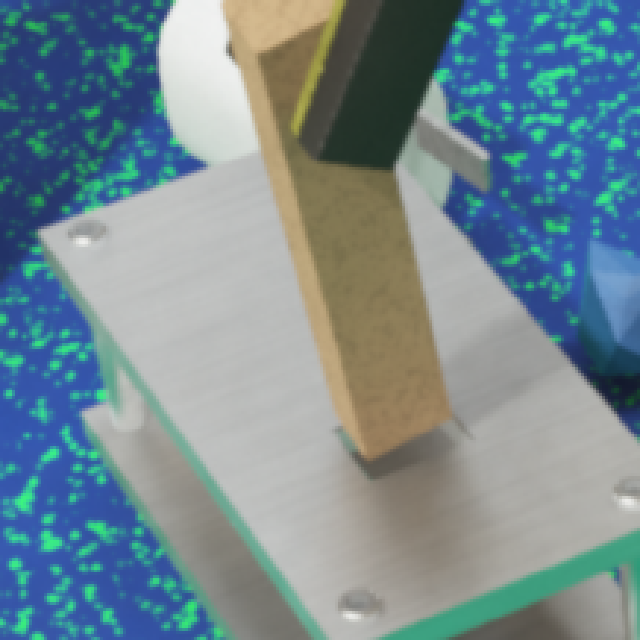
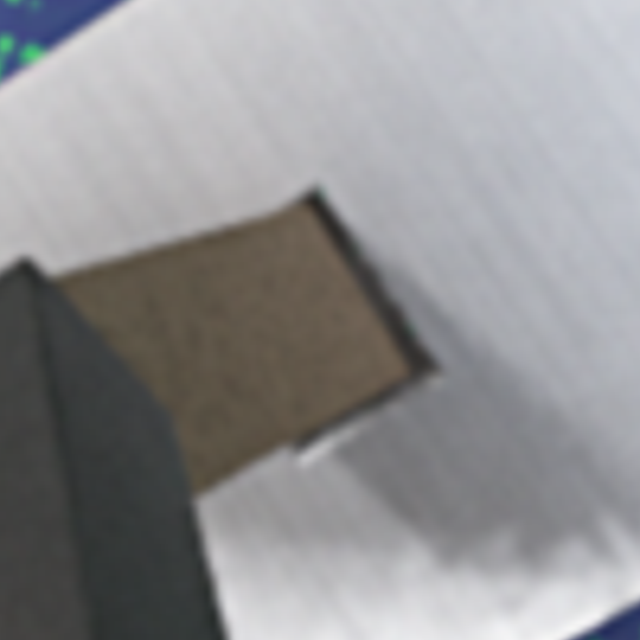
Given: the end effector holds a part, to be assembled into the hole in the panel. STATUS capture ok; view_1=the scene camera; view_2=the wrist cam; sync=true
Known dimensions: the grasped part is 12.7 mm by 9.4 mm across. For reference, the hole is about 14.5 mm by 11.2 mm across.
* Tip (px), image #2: (299,321)
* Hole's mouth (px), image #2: (307,324)
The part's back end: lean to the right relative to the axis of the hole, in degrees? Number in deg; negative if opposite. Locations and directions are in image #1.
-4
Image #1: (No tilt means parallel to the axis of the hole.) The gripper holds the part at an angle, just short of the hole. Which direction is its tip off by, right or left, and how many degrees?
Right, 4 degrees
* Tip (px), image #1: (393,415)
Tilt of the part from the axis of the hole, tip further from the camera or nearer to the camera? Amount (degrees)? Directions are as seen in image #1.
10° further
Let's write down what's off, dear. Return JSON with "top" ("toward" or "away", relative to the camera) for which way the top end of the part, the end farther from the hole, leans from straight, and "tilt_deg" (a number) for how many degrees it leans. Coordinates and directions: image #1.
{"top": "toward", "tilt_deg": 10}
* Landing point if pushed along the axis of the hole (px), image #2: (306,312)
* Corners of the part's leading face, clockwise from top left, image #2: (194,272), (306,202), (410,373), (293,440)
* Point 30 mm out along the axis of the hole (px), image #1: (377,246)
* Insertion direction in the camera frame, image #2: [0.30, -0.02, 0.95]
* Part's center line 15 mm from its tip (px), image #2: (221,356)
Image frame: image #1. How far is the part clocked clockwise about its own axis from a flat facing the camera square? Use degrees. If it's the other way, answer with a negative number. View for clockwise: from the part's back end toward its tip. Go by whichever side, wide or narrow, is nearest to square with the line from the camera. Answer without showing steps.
-16
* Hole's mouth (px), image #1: (402,434)
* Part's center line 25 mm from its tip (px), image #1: (360,284)
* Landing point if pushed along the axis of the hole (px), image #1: (396,434)
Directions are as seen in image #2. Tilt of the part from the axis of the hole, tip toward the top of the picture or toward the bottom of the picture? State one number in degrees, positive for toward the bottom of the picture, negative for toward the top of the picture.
2
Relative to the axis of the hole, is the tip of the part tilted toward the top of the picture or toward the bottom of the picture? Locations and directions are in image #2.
Down
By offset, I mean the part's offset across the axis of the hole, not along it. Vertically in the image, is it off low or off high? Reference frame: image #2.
High
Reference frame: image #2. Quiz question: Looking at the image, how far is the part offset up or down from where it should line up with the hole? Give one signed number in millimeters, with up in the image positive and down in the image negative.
+0.8 mm
